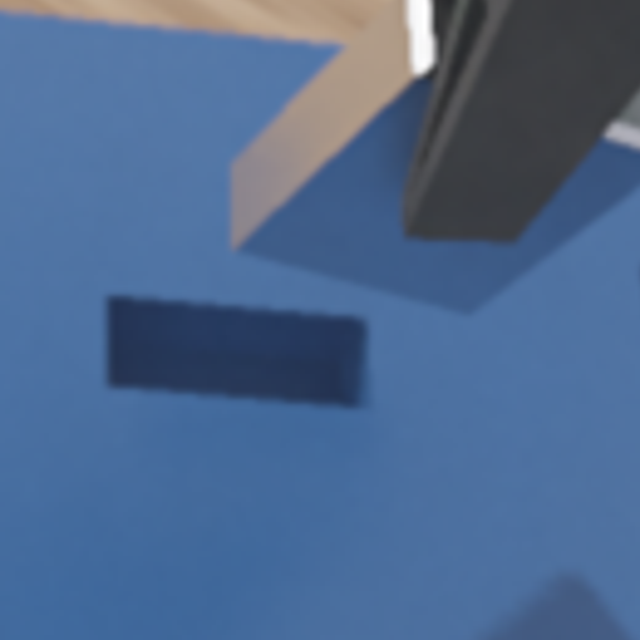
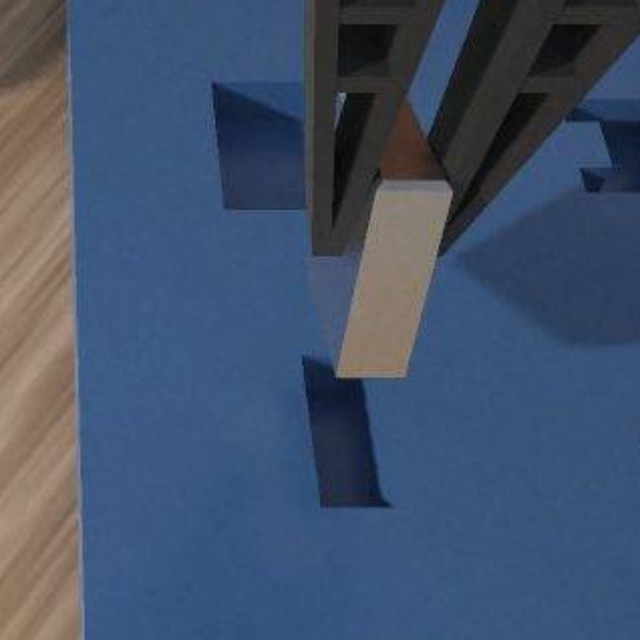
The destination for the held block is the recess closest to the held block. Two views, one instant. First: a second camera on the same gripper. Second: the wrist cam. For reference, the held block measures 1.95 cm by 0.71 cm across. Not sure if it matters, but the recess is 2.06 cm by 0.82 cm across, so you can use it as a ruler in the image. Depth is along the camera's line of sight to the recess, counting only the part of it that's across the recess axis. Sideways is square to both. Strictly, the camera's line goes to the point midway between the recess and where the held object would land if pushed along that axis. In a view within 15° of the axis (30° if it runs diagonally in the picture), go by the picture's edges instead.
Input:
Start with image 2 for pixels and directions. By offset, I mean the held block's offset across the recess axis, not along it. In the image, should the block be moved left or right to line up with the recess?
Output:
Right
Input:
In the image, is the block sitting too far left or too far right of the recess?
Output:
Left
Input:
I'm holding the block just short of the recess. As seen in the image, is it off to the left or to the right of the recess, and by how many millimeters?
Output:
To the left, 3.3 mm
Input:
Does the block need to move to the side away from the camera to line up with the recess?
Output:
No
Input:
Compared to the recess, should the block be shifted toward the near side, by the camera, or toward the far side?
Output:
Toward the near side, 3.7 mm.
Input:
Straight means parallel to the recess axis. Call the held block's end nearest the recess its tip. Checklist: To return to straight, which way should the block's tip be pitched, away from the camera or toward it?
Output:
The tip should be pitched 16° away from the camera.
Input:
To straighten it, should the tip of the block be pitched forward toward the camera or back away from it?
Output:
The tip should be pitched back away from the camera.
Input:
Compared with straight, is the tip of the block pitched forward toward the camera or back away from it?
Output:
The tip is pitched forward toward the camera.
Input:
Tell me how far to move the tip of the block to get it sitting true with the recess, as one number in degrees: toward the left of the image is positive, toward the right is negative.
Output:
6°
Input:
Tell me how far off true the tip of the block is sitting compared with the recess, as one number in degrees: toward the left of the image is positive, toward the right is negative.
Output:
-6°
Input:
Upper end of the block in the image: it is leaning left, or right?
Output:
left
